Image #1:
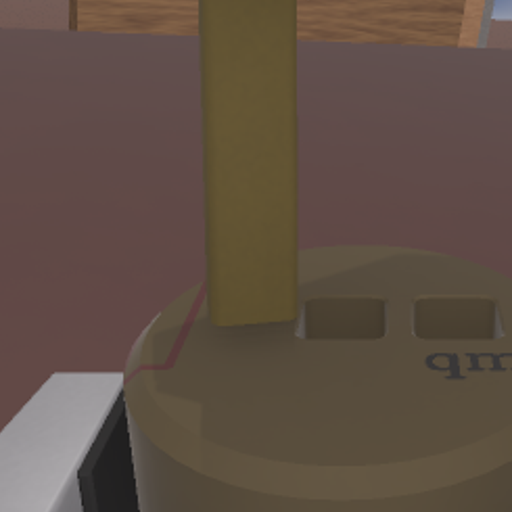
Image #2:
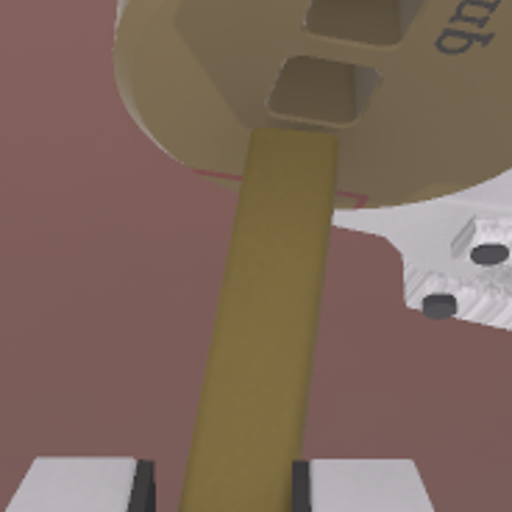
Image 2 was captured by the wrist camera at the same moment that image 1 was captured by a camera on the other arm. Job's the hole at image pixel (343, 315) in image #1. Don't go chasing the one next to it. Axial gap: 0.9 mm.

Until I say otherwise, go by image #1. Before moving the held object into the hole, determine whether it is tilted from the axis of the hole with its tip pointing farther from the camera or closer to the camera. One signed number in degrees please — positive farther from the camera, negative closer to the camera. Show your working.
If it were straight, the held object would be seen about 62° from end-on
It's seen about 70° from end-on
Its back end leans 70 - 62 = 8° farther from the camera, so its tip points closer to the camera
Final answer: -8
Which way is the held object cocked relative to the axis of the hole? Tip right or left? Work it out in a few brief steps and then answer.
Tip at (251, 308)
20 mm back along its center line: (248, 114)
If it were straight, that would be at (238, 120)
The difference has a component of 8.4 px right
At about 10.55 px/mm, that's 8.4 / 10.55 = 0.8 mm
Its back end leans asin(0.8 / 20) = 2° that way, so its tip points left
Final answer: Left
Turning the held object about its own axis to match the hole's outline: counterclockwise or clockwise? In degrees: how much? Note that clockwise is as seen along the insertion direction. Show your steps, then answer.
Across its tip, its midline runs from (208, 311) to (293, 305)
Matched to the hole, that would run from (209, 307) to (293, 309)
So it's rolled about 17° counterclockwise
Final answer: Clockwise, 17°
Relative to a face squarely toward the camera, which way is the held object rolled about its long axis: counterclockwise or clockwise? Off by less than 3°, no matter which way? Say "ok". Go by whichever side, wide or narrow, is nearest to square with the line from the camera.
Counterclockwise
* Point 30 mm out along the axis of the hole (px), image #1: (335, 24)
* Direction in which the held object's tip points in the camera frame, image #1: [-0.02, 0.98, 0.21]
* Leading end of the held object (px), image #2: (294, 158)
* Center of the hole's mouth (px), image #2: (322, 93)
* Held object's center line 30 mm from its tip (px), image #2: (248, 444)
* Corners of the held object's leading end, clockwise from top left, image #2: (249, 125), (340, 134), (337, 188), (252, 180)
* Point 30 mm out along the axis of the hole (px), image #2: (332, 403)
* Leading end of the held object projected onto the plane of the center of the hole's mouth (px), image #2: (294, 150)
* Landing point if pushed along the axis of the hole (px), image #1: (252, 316)
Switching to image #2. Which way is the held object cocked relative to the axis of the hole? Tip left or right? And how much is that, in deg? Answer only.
Right, 8°
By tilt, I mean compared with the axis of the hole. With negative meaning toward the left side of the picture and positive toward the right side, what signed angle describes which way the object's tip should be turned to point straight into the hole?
-8°
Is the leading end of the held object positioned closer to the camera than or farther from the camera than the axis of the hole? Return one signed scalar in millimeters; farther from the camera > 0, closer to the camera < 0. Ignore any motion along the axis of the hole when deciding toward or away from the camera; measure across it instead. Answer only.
9.0
